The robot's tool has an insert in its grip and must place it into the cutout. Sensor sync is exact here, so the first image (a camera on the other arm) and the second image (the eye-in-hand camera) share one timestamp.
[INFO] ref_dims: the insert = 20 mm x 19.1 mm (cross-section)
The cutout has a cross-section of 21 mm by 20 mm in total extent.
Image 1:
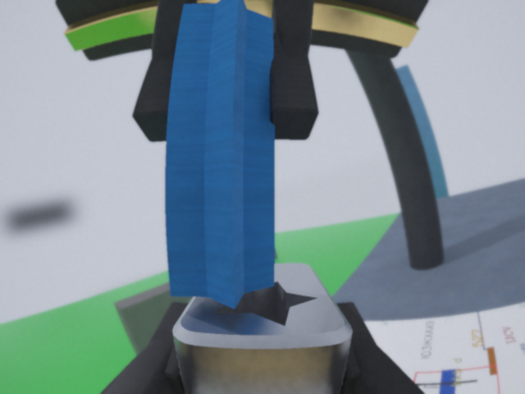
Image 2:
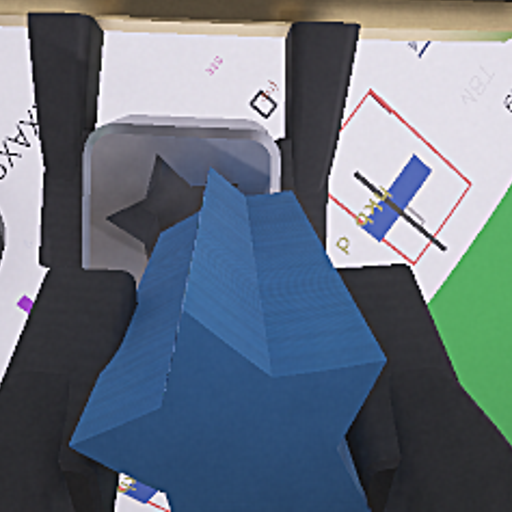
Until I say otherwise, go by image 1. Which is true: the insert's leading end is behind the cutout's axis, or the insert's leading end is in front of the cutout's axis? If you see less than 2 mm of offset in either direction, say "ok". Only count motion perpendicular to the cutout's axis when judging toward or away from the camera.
ok
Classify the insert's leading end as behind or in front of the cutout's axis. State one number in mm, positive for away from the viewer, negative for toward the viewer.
1
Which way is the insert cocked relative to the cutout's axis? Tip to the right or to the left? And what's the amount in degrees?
0.0°
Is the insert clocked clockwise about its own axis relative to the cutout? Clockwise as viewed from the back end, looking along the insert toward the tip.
no
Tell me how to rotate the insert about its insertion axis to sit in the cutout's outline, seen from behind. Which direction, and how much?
Clockwise, 2.7 degrees
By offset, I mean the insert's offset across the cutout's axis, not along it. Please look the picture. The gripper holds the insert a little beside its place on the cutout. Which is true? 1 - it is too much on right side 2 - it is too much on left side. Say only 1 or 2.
2
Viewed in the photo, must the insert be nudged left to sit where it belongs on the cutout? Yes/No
No
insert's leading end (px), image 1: (221, 286)
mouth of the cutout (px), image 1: (263, 299)
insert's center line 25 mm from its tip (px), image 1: (219, 157)
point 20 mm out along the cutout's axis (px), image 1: (263, 198)
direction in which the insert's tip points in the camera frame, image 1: [0.00, 1.00, 0.02]
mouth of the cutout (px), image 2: (177, 223)
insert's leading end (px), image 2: (233, 232)
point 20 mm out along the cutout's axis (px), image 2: (164, 260)
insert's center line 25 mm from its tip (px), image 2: (235, 287)
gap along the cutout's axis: 3 mm
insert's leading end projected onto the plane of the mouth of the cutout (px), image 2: (233, 228)
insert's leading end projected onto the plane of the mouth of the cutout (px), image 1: (221, 297)
